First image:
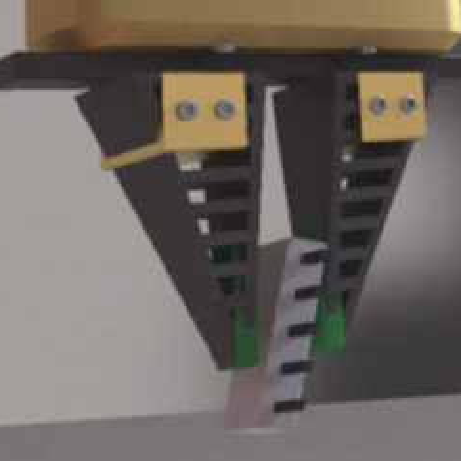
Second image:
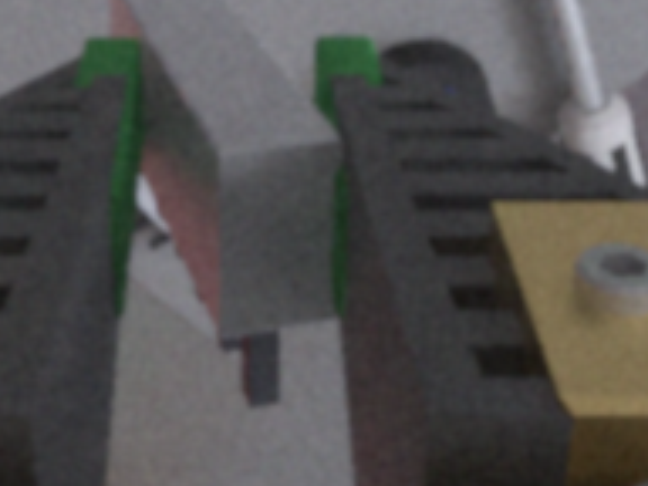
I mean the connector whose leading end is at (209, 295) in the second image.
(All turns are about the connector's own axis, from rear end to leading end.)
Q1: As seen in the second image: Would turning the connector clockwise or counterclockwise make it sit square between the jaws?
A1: clockwise
